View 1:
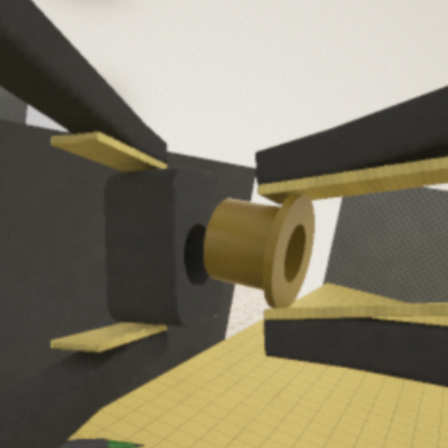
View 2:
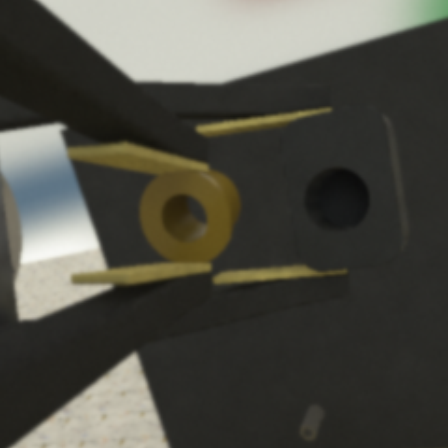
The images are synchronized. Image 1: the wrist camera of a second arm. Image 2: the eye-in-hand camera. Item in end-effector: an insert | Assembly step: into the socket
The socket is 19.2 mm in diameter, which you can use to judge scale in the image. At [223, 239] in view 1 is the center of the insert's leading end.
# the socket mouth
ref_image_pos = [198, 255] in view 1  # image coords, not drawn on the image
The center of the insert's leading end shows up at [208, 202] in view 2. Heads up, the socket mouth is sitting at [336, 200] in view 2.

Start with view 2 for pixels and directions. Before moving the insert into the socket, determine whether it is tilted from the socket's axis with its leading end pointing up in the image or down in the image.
Up
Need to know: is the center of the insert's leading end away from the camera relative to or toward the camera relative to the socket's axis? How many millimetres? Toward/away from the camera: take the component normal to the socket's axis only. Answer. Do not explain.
Away, 31.1 mm
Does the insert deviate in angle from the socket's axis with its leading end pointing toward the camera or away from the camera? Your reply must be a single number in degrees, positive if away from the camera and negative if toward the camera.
-2
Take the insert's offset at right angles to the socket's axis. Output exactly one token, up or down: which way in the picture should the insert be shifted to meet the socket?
down
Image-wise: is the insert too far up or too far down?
Too far up
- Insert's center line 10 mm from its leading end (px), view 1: [264, 247]
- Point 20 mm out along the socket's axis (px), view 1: [261, 255]
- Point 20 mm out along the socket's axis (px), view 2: [322, 202]
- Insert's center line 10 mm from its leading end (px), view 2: [194, 211]
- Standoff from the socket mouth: 22.1 mm
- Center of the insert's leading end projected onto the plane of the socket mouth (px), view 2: [235, 200]
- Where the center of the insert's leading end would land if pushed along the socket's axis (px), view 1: [142, 240]
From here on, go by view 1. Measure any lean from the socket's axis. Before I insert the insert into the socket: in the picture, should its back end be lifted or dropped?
Lifted
